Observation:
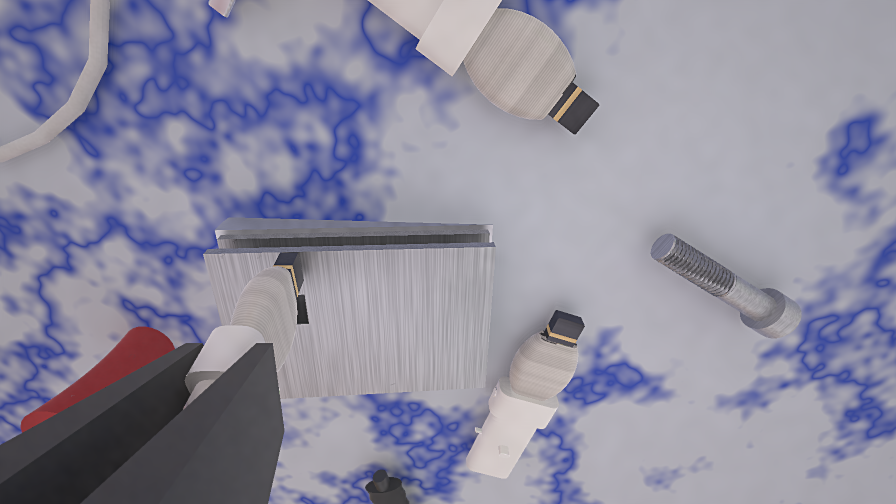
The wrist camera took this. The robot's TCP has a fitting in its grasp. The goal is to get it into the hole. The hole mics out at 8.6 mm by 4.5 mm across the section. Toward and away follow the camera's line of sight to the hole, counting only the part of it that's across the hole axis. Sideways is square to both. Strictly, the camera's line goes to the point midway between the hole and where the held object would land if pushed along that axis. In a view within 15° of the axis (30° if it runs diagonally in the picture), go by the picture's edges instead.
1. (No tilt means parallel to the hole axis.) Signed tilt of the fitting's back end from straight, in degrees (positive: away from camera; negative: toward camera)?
+9°

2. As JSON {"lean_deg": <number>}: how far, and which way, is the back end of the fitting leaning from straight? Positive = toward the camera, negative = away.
{"lean_deg": -9}

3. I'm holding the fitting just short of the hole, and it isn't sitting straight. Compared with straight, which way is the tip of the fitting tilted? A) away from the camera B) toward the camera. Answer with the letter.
B

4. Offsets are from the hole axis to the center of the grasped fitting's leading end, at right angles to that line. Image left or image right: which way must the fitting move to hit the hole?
Image right

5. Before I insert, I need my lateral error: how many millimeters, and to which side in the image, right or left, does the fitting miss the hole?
5.1 mm, left

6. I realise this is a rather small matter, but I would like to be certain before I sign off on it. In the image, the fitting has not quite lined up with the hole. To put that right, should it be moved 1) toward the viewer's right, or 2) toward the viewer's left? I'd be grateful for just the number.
1

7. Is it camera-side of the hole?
Yes.

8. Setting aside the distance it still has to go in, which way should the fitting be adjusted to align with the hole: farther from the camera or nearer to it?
Farther
